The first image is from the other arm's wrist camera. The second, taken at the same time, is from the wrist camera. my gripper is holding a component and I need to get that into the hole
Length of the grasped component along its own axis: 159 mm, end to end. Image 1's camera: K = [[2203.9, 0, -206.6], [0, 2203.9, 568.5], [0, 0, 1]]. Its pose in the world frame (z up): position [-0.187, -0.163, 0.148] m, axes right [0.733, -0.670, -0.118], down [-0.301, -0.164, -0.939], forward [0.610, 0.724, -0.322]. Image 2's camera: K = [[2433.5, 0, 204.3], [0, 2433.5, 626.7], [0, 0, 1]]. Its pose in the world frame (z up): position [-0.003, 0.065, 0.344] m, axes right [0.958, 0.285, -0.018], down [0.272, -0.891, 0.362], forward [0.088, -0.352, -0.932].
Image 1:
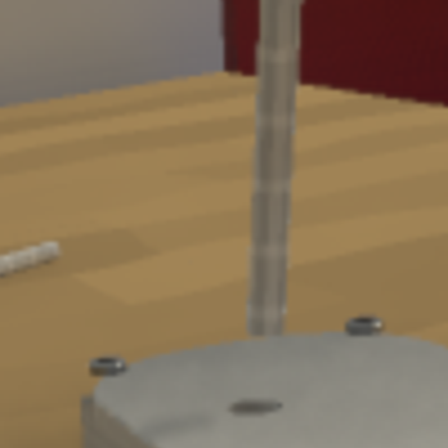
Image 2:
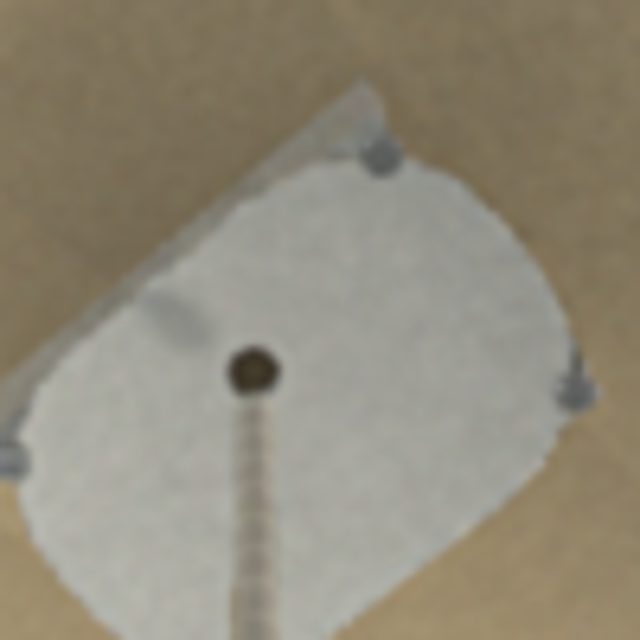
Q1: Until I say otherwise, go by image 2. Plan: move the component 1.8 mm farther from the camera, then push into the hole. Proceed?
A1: No. That move goes the wrong way. Tilt the component's rear end 6° closer to the camera, pivoting on its tip. Move the component 1.8 mm closer to the camera. Then guide it straight in.
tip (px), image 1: (265, 331)
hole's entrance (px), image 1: (254, 407)
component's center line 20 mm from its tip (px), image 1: (273, 162)
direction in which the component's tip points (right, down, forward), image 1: [0.03, 0.93, 0.37]
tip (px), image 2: (254, 412)
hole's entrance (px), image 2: (253, 374)
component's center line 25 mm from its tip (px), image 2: (254, 503)
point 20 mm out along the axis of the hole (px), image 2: (253, 424)
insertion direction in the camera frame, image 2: [0.02, -0.36, 0.93]
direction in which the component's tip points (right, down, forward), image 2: [0.02, -0.45, 0.89]
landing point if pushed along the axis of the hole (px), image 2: (254, 389)
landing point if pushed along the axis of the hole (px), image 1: (269, 407)
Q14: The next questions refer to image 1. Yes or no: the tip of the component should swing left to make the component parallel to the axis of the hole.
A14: no
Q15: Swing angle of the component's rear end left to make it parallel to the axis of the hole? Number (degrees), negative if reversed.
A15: 5
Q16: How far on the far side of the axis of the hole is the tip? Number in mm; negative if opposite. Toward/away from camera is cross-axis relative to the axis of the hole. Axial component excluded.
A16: -0.6
